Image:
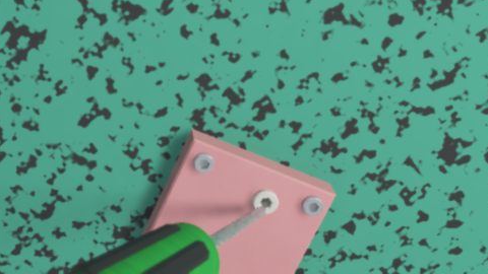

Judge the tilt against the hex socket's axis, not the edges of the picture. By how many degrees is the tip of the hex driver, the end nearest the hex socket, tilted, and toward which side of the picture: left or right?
15° to the right
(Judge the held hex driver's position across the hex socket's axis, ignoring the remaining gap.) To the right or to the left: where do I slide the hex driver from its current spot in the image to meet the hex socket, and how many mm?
To the right, 2 mm
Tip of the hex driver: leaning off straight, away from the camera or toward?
Away
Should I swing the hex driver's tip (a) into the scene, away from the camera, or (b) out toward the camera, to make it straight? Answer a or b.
b
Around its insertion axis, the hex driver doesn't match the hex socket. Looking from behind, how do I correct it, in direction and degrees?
Clockwise by 22°
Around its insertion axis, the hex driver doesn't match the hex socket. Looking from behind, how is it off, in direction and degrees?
Counter-clockwise by 22°
